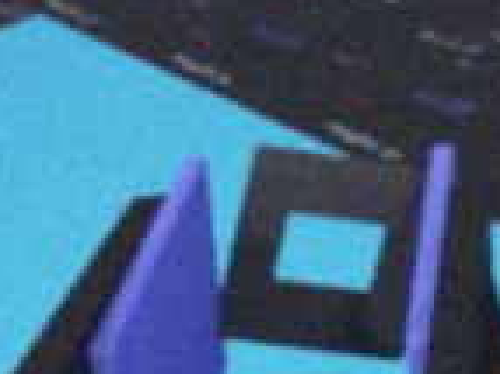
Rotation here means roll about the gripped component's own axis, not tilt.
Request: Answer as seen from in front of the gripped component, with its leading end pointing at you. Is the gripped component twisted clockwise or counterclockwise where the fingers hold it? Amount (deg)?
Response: counterclockwise, 18 deg
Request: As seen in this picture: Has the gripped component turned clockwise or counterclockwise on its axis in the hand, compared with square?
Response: clockwise
